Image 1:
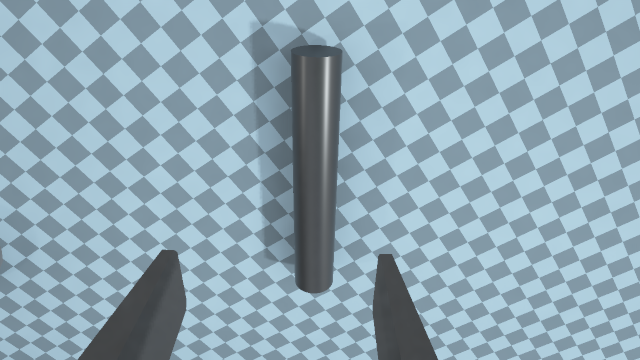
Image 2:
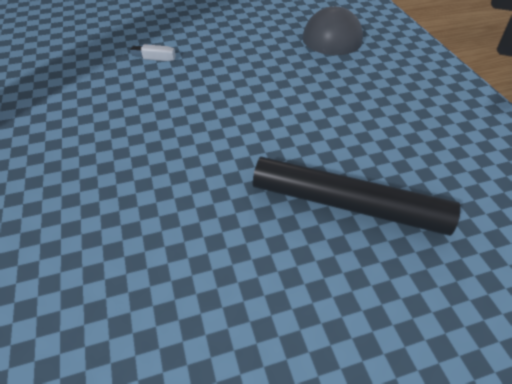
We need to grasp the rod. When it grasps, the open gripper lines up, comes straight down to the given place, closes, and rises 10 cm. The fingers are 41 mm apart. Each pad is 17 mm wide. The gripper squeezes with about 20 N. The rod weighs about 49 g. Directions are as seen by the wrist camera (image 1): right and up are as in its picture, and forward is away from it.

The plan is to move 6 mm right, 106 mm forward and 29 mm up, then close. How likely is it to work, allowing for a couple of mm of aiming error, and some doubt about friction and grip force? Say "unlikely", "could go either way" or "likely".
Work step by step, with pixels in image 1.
Open fingertips: (269, 162) and (357, 163)
Their height above the table: 26 mm
Way in: clear.
Between the pads: nothing. They close 4 mm short of it.
Answer: unlikely

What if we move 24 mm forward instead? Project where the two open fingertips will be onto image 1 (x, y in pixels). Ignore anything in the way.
(211, 256) and (363, 259)

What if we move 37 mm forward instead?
(222, 248) and (359, 251)

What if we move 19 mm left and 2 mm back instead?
(86, 279) and (284, 283)
